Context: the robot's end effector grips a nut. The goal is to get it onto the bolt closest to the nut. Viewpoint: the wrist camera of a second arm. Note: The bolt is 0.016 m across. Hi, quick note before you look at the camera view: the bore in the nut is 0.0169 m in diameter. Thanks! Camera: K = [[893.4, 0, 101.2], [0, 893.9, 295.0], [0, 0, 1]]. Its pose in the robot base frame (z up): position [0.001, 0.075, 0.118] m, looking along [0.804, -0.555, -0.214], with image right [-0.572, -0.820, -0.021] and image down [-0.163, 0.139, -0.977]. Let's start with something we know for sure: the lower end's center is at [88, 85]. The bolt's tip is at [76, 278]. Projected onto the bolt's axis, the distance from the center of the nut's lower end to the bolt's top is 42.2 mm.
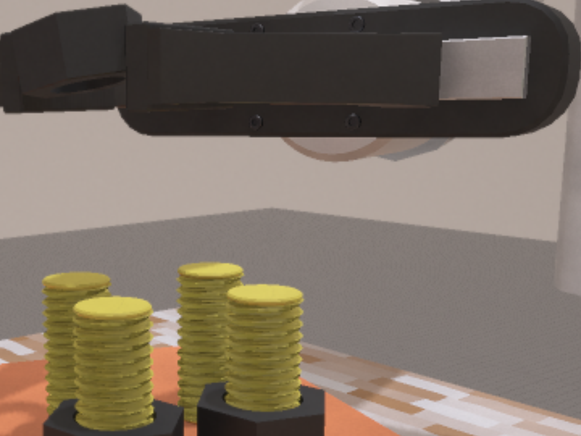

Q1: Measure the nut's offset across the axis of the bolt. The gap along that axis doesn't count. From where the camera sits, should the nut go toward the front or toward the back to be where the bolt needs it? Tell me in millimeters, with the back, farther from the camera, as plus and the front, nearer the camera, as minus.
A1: -4.6 mm
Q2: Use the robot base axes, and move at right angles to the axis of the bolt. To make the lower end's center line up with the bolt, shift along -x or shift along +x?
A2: -x
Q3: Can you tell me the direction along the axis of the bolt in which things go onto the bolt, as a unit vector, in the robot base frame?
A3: [0.00, 0.00, -1.00]
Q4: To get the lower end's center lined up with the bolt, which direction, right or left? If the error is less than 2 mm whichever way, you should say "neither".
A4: left
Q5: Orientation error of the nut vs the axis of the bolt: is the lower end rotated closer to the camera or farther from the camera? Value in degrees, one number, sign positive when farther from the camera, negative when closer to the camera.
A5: -6
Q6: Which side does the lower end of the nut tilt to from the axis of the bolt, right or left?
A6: right
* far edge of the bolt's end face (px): [76, 272]
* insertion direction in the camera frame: [0.02, 0.98, 0.21]
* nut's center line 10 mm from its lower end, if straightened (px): [86, 37]
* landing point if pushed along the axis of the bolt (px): [92, 273]
